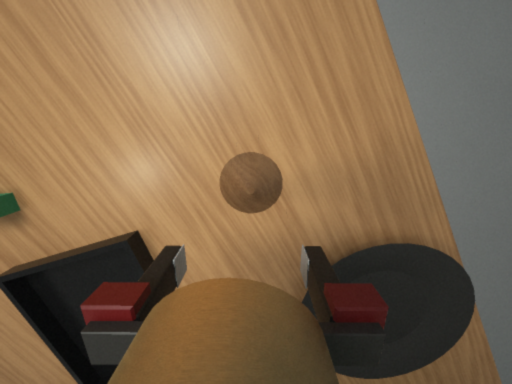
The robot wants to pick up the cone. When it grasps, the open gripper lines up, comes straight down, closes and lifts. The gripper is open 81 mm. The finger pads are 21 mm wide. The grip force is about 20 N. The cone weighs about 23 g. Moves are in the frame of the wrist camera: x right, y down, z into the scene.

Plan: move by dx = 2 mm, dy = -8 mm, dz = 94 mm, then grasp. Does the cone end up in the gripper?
No

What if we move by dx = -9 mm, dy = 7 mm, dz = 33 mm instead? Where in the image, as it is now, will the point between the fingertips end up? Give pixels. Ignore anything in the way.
(234, 253)

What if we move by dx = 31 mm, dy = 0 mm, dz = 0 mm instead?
(287, 257)
